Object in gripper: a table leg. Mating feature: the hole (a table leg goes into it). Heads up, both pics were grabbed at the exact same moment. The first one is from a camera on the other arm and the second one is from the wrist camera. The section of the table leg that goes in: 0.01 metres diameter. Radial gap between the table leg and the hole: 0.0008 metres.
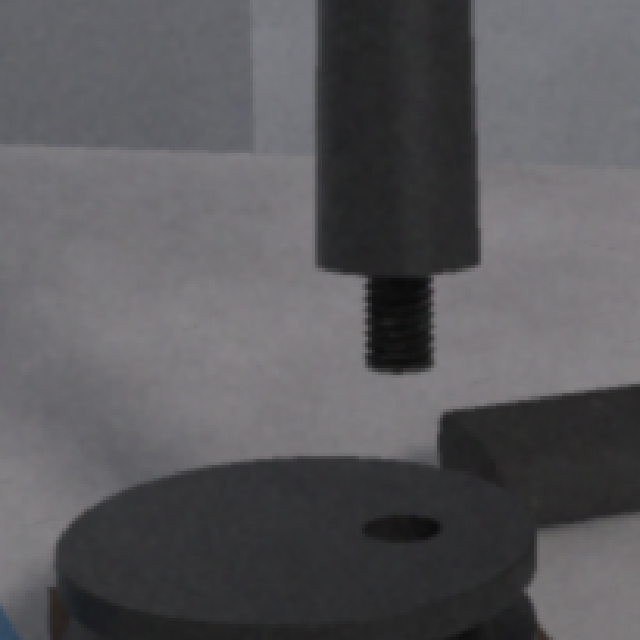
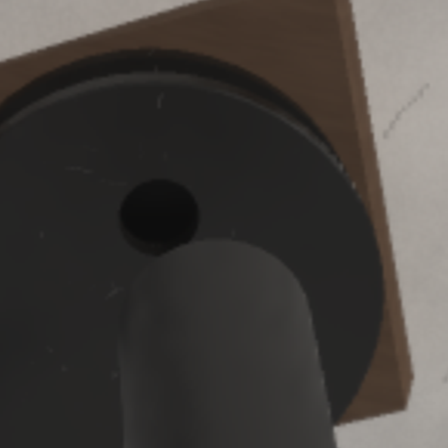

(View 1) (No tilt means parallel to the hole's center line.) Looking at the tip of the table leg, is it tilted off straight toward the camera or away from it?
Toward

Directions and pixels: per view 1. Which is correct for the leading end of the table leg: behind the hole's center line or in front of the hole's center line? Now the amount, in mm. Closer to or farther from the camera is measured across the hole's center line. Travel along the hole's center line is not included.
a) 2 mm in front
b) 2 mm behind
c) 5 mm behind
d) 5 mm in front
d

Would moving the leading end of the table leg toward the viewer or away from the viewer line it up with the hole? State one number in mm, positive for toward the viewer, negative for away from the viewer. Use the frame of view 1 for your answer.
-5
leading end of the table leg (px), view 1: (399, 366)
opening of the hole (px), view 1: (402, 528)
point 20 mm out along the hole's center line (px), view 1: (398, 395)
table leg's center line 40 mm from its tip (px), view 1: (395, 69)
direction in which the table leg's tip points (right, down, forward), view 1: [0.01, 0.98, 0.21]
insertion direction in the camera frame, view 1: [0.02, 0.97, 0.24]
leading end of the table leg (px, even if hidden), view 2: (208, 284)
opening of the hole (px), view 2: (158, 218)
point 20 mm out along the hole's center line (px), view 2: (165, 270)
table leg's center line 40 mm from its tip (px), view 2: (226, 434)
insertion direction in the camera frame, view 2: [0.01, -0.48, 0.88]
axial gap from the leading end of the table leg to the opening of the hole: 25 mm
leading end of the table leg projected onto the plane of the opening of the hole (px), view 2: (195, 215)
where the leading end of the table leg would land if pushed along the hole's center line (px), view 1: (404, 541)
